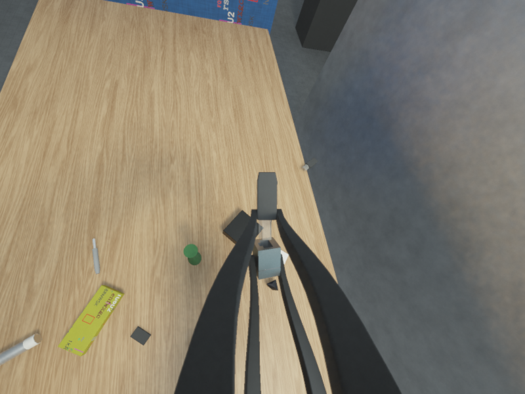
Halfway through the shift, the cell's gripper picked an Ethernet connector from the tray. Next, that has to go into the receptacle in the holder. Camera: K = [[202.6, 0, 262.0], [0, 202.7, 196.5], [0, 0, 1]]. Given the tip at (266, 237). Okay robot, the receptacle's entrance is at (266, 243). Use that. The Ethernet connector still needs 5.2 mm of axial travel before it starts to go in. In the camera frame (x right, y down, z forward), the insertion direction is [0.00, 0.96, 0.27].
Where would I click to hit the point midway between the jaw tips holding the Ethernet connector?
(266, 213)

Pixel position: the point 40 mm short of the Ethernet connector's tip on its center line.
(266, 183)

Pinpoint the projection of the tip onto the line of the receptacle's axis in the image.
(266, 237)

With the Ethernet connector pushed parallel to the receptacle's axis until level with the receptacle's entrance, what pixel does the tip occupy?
(266, 243)

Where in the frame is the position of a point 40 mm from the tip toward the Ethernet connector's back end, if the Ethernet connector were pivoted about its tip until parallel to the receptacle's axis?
(266, 184)

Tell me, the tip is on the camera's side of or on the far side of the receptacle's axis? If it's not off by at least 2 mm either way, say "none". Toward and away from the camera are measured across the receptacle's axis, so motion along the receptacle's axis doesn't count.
none

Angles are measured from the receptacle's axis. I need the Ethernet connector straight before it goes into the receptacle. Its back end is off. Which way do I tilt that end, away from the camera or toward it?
Toward the camera.

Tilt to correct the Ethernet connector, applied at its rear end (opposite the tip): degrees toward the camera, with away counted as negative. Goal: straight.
6°

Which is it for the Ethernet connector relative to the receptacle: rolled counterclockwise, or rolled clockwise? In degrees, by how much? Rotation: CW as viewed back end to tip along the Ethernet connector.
Unclear from this view: probably between 27° clockwise and 4° counterclockwise. A closer look or another angle would help.
